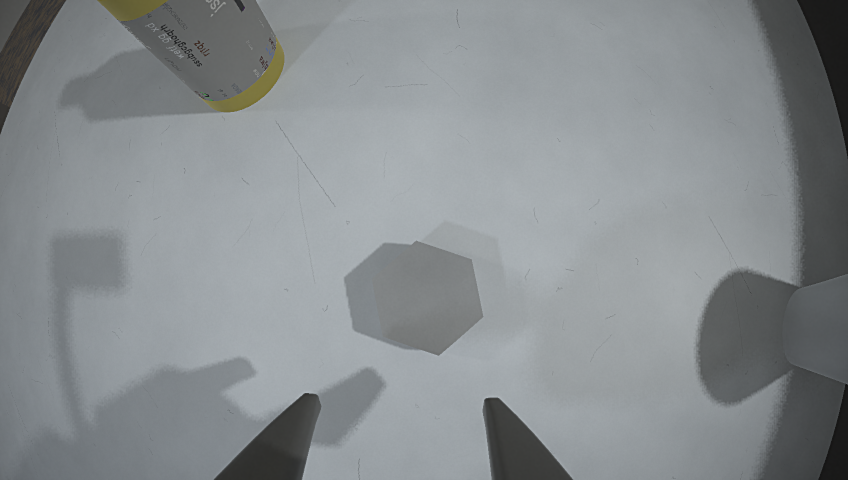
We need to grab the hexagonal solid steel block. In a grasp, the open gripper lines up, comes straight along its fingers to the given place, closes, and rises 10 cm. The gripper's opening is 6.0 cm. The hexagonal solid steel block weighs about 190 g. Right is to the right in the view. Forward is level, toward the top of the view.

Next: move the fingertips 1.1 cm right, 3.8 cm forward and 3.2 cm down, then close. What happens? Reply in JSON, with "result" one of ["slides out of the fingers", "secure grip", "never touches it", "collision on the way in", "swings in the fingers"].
{"result": "secure grip"}

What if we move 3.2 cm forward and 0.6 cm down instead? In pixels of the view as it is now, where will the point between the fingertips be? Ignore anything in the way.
(401, 318)

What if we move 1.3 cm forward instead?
(399, 372)

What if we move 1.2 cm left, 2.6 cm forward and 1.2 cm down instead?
(371, 330)

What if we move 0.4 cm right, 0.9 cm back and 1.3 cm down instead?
(412, 416)
